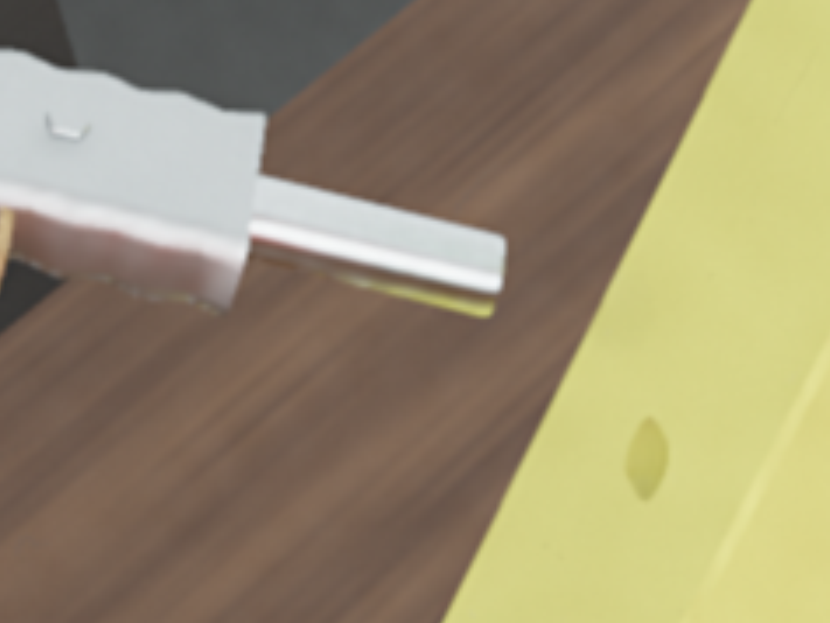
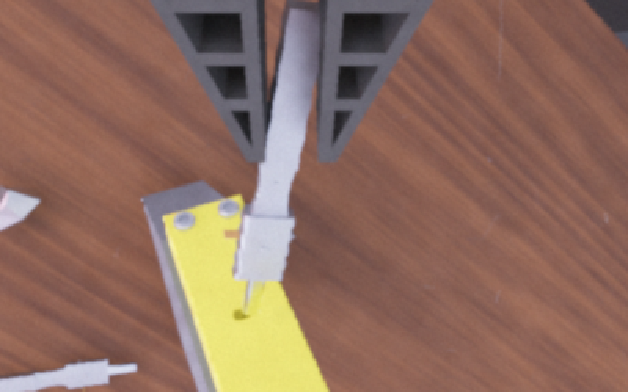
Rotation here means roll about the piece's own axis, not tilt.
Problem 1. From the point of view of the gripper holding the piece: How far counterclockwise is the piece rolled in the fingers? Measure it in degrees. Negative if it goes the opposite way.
9
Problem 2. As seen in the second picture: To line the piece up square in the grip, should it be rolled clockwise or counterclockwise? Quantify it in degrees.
Clockwise, 9 deg
